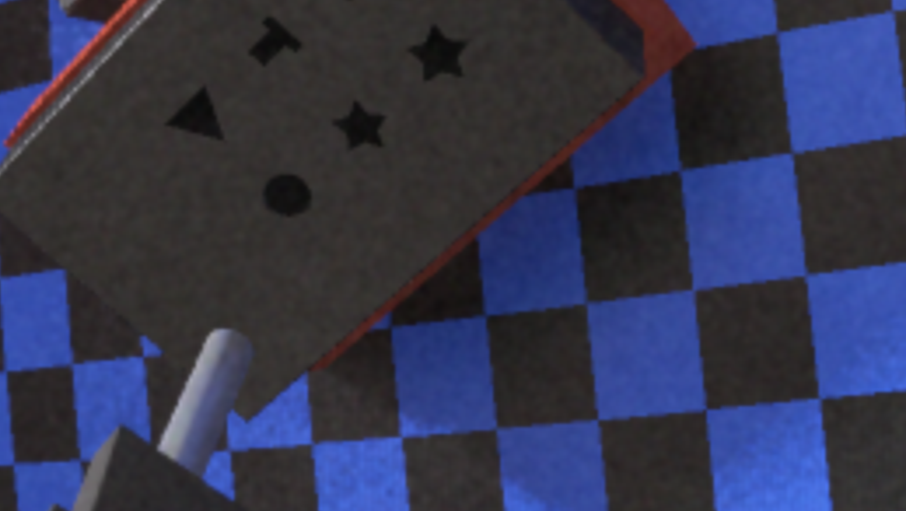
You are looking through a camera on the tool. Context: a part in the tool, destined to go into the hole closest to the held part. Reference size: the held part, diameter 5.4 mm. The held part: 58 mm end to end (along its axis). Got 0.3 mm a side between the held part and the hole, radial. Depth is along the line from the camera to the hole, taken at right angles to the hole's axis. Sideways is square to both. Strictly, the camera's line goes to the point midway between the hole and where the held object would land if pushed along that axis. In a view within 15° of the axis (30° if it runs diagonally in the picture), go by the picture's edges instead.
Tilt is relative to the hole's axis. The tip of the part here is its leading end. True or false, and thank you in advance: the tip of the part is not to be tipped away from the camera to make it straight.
False
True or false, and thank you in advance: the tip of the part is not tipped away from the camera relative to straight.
True
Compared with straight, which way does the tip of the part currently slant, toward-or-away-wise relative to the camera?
Toward the camera
